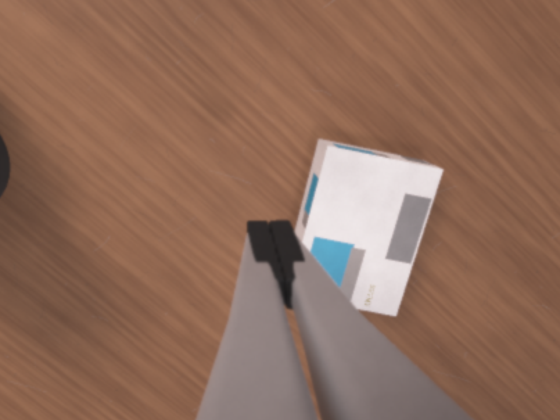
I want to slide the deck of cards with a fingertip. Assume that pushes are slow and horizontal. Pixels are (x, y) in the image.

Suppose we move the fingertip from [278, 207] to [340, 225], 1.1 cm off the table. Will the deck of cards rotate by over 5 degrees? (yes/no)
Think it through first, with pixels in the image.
In the image, it goes mostly right.
The center of mass is at [357, 227].
The push's line passes through the center of mass.
Pushing right, through the center of mass, slides it with almost no turn.
Answer: no
